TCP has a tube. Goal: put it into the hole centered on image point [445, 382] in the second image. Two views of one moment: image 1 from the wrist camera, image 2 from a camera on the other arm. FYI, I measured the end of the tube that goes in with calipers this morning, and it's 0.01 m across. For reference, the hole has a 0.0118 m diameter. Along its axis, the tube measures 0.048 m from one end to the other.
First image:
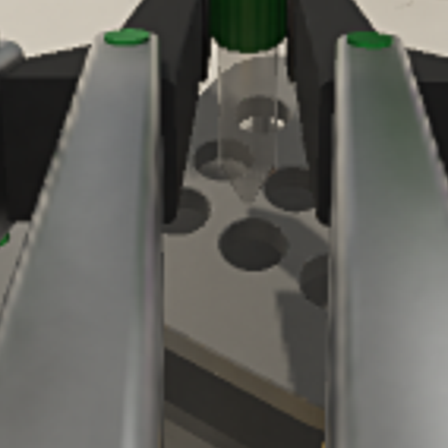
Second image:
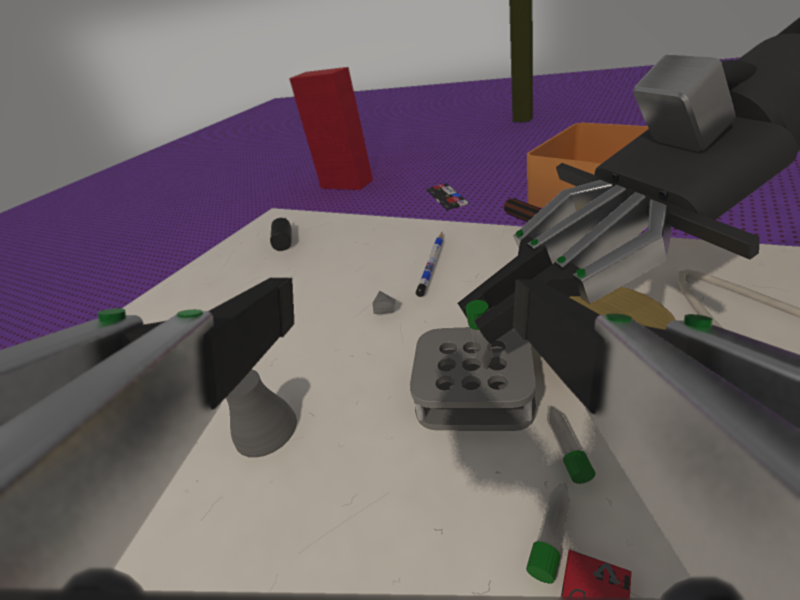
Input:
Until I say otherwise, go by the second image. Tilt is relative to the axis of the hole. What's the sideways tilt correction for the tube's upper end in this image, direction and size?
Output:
Right, 2°
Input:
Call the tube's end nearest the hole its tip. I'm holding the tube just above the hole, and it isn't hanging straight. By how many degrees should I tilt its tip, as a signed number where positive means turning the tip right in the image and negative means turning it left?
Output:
-2°
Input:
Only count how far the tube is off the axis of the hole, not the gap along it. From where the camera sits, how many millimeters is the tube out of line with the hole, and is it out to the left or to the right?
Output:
25.5 mm, to the right
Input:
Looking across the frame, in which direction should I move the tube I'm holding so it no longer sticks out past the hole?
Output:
To the left.
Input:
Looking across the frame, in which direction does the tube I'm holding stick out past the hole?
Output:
To the right.
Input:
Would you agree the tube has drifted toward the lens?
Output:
No
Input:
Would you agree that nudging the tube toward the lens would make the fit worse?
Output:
No
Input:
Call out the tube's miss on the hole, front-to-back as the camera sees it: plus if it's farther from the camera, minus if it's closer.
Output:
+7.5 mm
